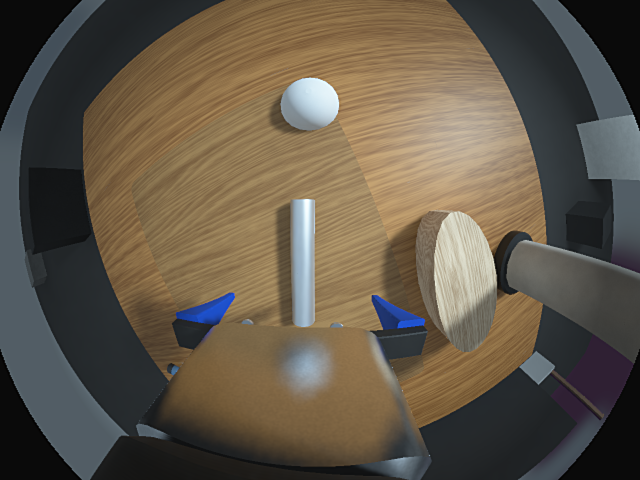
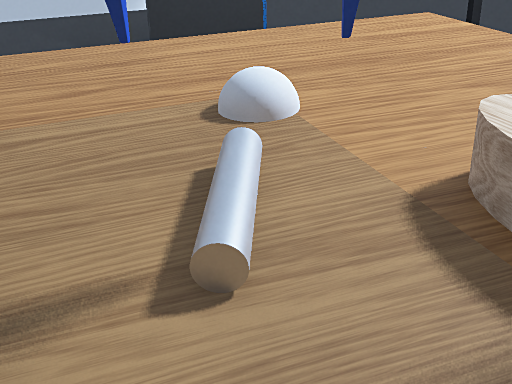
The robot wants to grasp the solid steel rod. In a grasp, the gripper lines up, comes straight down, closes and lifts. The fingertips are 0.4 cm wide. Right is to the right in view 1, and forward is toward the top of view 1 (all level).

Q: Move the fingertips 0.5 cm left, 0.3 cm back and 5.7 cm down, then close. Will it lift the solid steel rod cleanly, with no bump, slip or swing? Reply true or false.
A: false

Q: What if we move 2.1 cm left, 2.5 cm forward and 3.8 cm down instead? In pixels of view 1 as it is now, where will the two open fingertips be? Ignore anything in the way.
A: (225, 246) and (334, 247)

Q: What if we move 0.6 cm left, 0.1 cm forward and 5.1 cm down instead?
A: (249, 270) and (350, 272)
